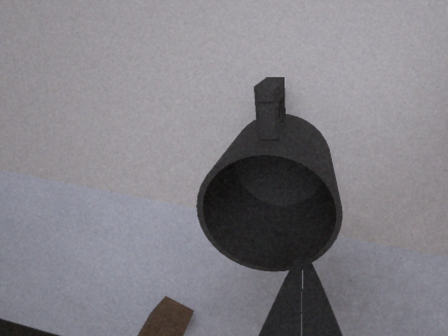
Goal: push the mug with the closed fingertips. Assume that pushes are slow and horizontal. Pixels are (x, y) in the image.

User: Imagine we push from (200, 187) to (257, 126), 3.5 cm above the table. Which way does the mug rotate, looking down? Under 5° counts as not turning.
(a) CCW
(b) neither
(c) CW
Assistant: c
